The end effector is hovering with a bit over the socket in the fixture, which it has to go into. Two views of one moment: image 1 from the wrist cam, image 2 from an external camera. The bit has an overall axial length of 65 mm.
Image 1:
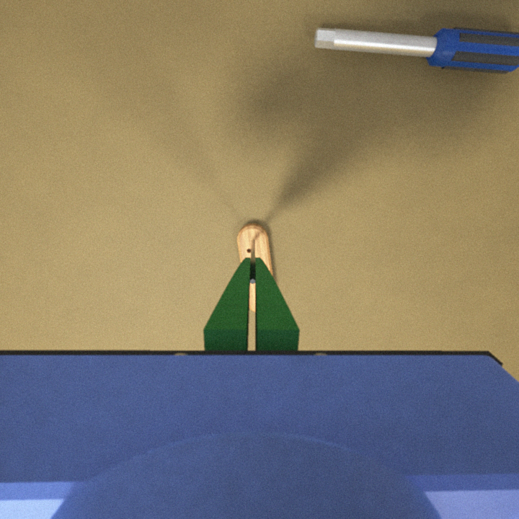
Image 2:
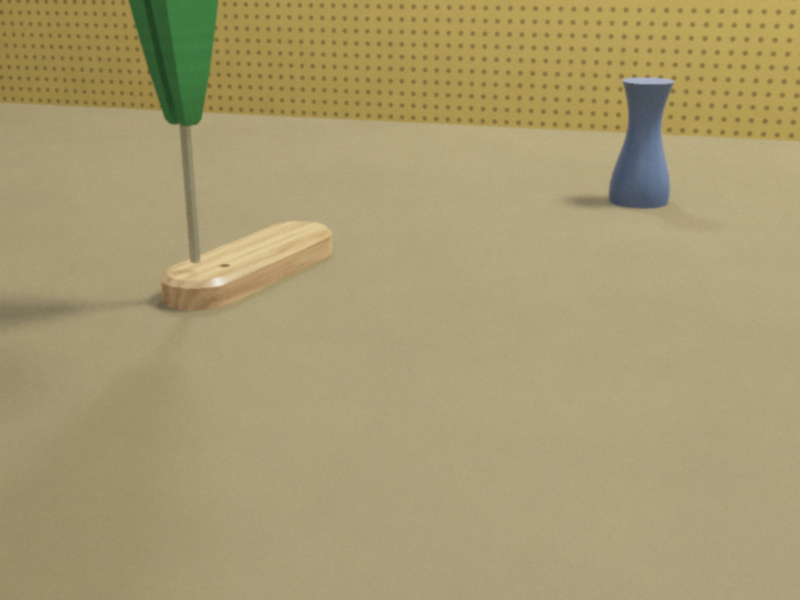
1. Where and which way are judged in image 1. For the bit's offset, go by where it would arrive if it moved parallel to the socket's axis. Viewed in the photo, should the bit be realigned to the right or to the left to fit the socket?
Left
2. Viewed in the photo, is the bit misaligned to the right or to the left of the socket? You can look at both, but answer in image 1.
Right
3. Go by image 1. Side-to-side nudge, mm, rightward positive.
-2.7 mm
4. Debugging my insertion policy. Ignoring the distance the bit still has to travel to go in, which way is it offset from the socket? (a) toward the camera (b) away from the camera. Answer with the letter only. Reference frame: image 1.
a
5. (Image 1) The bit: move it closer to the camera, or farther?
Farther
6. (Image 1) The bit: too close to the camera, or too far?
Too close
